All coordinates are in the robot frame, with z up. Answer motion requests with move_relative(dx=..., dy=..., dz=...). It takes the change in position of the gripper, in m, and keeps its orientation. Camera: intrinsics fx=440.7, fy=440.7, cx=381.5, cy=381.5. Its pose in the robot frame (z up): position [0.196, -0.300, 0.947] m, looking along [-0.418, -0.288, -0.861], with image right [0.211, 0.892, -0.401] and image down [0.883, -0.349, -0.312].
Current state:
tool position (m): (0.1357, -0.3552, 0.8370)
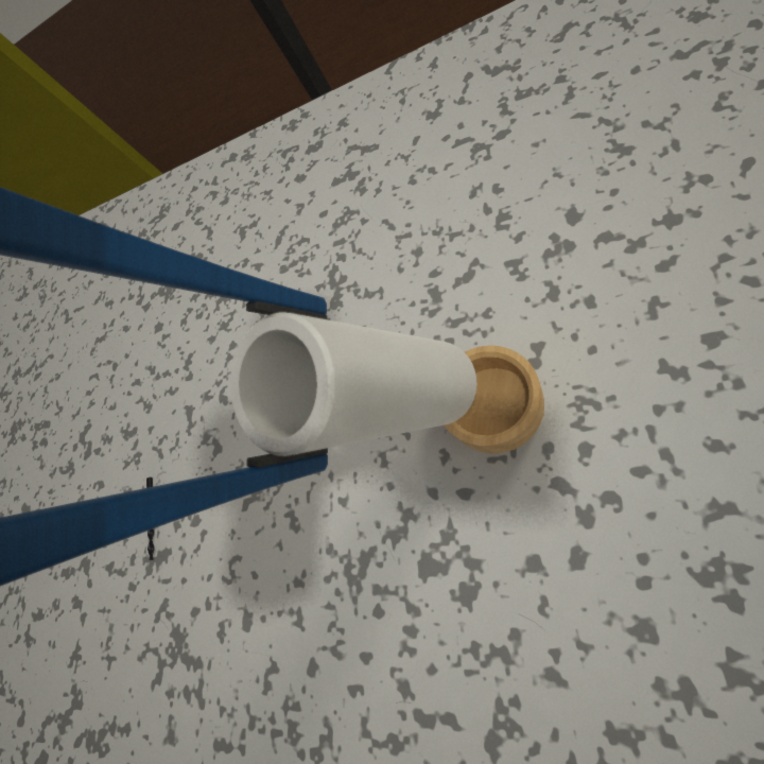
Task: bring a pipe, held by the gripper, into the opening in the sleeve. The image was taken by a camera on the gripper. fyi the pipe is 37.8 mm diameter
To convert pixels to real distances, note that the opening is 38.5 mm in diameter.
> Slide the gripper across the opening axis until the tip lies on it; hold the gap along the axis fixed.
move_relative(dx=0.0058, dy=0.0172, dz=0.0000)
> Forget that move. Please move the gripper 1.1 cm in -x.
move_relative(dx=-0.0110, dy=0.0000, dz=0.0000)
